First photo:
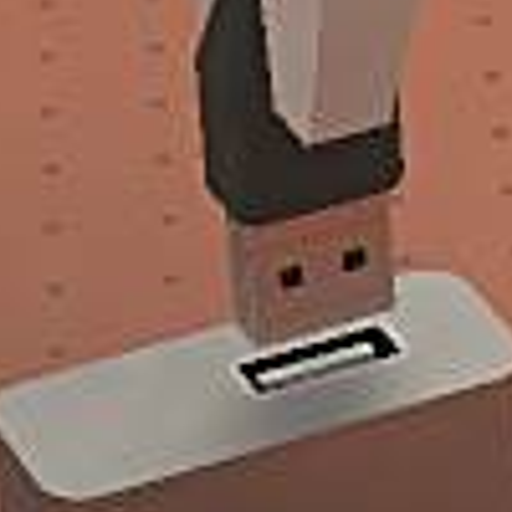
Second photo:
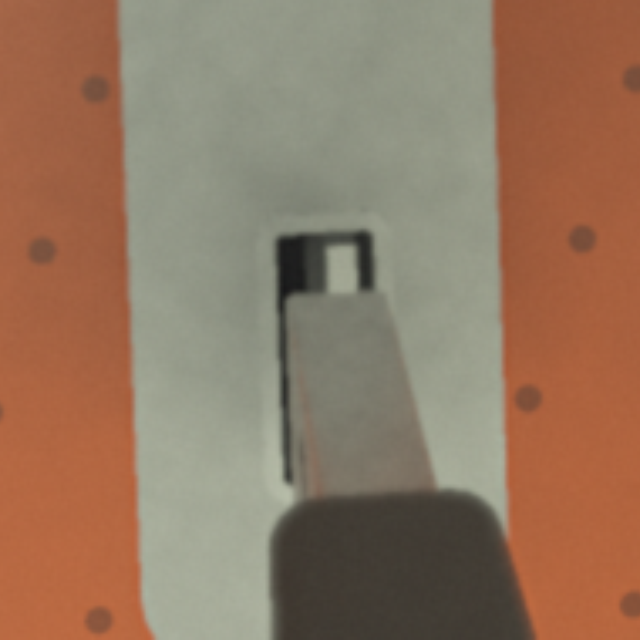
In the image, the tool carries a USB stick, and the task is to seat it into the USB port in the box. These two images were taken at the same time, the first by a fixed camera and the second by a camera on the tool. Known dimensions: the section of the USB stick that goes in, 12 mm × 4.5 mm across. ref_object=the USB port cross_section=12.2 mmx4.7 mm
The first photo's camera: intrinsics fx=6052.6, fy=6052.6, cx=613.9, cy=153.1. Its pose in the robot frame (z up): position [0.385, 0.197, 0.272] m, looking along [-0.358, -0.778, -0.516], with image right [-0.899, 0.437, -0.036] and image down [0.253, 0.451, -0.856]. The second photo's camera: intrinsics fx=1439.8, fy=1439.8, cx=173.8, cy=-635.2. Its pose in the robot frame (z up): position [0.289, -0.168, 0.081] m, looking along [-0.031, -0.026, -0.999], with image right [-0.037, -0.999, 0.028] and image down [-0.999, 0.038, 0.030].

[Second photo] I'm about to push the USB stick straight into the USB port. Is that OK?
Yes. It's lined up and straight, so slide it straight in.
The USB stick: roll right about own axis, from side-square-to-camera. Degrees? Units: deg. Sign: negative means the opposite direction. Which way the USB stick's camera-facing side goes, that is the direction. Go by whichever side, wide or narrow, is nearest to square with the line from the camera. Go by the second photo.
+9
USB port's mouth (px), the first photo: x=319, y=359
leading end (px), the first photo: x=316, y=317
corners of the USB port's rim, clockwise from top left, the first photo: x=235, y=366, x=378, y=325, x=402, y=353, x=259, y=395
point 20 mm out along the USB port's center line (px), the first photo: x=303, y=141
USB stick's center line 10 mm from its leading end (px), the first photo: x=307, y=207
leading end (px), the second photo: x=340, y=421
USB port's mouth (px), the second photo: x=328, y=357
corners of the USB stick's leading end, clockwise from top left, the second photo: x=285, y=292, x=385, y=286, x=394, y=549, x=294, y=555
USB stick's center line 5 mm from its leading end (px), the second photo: x=357, y=513
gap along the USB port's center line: 4 mm
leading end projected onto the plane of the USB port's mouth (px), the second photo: x=328, y=357
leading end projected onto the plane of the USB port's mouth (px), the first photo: x=319, y=360
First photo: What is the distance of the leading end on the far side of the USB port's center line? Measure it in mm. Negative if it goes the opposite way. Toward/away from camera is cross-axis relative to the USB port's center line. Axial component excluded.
0
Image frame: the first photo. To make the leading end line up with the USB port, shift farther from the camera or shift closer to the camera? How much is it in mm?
0 mm
